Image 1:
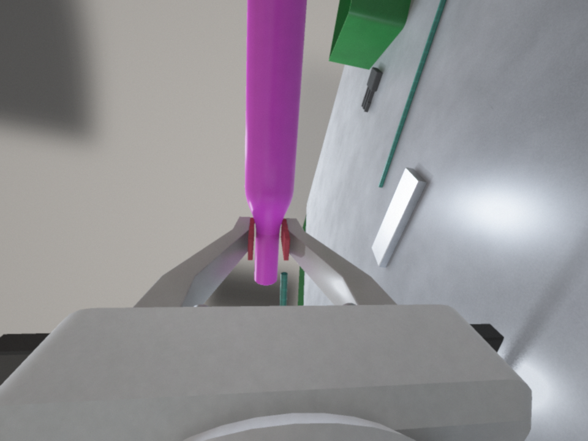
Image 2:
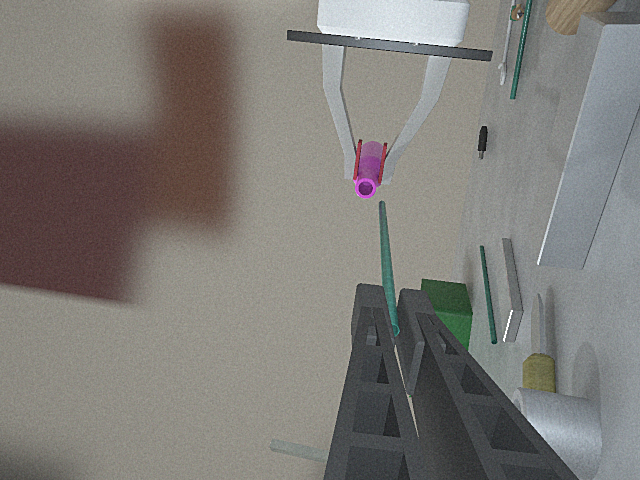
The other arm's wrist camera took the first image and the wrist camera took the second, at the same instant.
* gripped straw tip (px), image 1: [284, 273]
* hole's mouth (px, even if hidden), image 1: [265, 279]
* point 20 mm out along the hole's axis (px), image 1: [264, 307]
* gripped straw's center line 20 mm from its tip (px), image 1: [283, 301]
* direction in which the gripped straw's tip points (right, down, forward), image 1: [0.04, -0.96, -0.28]
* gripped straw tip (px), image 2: [381, 204]
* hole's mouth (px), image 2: [365, 188]
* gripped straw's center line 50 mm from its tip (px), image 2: [383, 225]
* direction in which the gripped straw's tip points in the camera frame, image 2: [0.12, -0.31, 0.94]
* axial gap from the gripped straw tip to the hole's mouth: 0.8 mm
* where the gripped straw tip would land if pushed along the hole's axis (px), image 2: [381, 203]
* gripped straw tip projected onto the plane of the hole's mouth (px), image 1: [284, 272]

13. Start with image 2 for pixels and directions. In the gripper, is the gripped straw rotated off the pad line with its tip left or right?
right

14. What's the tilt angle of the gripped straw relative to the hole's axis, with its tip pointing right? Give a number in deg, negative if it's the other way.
-2

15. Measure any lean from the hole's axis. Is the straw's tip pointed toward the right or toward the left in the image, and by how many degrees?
Toward the left, 2°

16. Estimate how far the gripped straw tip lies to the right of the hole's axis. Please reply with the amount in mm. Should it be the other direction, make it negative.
10.8

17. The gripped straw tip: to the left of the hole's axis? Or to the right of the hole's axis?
right

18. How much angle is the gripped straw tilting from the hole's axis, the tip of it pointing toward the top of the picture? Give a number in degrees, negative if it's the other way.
-1

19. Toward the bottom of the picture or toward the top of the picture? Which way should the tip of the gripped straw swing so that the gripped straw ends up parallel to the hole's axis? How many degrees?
up, 1 deg

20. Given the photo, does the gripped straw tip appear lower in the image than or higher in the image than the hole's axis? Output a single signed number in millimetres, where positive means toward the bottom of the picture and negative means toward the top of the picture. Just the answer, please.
9.7

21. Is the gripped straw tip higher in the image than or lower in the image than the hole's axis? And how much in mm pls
lower, 9.7 mm

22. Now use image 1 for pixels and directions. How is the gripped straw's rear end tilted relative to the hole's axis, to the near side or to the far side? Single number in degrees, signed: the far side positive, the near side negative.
-1

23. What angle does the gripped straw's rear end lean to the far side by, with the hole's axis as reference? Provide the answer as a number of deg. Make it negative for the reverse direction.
-1
